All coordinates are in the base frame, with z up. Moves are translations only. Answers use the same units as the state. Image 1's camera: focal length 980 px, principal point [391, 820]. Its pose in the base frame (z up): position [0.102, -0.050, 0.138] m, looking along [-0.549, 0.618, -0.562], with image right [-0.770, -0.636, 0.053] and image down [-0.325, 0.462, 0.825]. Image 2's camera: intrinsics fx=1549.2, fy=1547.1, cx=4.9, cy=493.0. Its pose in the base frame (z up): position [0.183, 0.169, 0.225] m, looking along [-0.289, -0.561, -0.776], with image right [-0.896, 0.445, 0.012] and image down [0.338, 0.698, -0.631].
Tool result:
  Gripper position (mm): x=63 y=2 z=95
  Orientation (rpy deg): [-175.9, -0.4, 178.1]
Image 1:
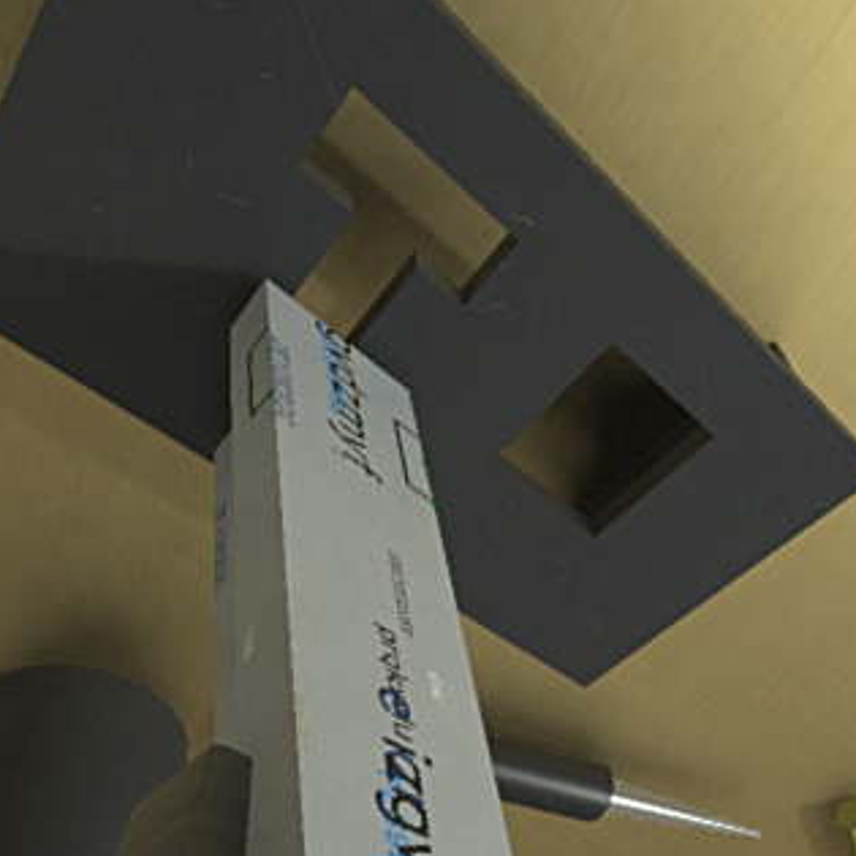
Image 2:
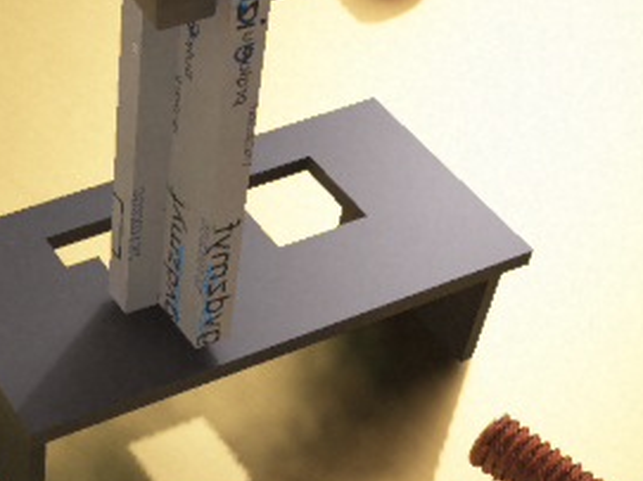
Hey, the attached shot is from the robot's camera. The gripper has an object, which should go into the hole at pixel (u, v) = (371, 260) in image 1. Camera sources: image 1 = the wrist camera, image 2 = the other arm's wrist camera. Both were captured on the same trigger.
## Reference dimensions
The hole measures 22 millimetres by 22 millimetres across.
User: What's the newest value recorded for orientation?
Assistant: [-175.9, -0.4, 178.1]

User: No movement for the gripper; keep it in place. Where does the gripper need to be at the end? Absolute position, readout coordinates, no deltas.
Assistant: x=63 y=2 z=95
